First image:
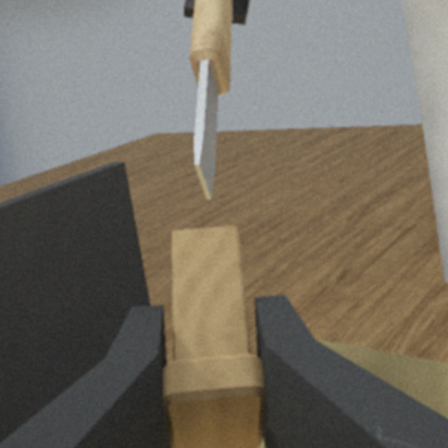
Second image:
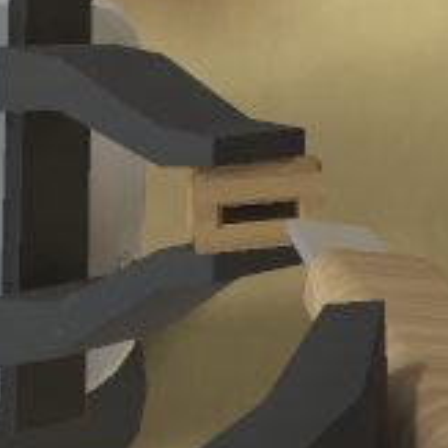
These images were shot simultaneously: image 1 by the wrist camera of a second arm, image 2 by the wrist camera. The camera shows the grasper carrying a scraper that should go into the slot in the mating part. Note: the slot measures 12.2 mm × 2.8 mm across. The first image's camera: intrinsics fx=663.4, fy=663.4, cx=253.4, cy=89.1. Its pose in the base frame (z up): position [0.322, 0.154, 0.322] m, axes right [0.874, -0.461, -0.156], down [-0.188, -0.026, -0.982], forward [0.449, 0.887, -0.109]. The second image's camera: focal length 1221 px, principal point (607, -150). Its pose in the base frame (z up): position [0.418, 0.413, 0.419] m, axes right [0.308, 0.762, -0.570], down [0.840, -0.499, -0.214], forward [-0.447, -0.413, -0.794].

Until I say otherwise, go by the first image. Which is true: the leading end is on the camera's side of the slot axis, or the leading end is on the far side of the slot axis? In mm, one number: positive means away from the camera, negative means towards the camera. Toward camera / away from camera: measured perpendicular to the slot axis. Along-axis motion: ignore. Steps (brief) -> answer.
Leading end at (203, 182), slot at (206, 262)
Gap along the axis ≈ 24.1 mm
Pushed straight in, it lands at (209, 286)
Its miss has a component of 23.9 px away from the camera
Scale that way ≈ 3.04 px/mm
Offset = 23.9 / 3.04 = 7.9 mm
Answer: 7.9
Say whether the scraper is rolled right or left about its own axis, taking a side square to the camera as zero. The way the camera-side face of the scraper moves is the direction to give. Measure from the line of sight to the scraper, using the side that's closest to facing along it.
left
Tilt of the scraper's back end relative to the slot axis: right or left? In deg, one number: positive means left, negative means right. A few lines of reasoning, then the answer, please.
Leading end at (203, 182)
50 mm back along its center line: (211, 42)
If it were straight, that would be at (194, 33)
The difference has a component of 16.8 px right
At about 3.78 px/mm, that's 16.8 / 3.78 = 4.4 mm
Its back end leans asin(4.4 / 50) = 5° that way, so its leading end points left
Answer: -5
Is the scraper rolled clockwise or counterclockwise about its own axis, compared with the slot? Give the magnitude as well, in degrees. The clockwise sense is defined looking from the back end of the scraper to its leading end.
12 degrees clockwise
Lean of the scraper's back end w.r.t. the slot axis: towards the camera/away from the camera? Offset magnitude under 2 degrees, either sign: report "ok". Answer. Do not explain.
away
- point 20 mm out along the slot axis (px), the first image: (202, 173)
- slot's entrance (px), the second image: (261, 212)
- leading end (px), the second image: (324, 225)
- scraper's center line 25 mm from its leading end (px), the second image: (354, 265)
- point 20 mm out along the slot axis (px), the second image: (267, 226)
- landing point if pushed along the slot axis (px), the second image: (311, 209)
